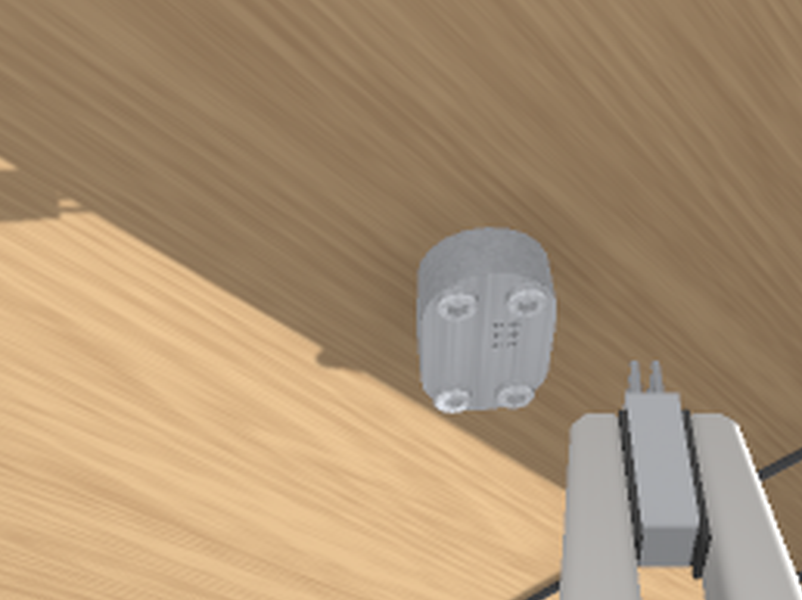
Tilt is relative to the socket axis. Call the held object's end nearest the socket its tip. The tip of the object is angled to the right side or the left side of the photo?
It is angled to the right side.
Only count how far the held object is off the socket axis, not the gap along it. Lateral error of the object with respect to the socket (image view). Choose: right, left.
Right
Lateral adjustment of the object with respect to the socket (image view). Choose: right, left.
Left
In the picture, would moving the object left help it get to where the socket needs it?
Yes
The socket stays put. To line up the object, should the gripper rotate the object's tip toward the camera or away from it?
Rotate the tip 7° toward the camera.
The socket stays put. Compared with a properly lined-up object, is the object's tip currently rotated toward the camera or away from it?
The tip is rotated 7° away from the camera.
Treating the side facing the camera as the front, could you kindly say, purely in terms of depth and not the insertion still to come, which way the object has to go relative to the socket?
Toward the back
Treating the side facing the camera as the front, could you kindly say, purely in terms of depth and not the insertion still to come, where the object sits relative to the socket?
In front of it
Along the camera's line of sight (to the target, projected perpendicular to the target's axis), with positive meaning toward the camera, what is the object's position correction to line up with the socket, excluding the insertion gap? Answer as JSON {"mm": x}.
{"mm": -23}
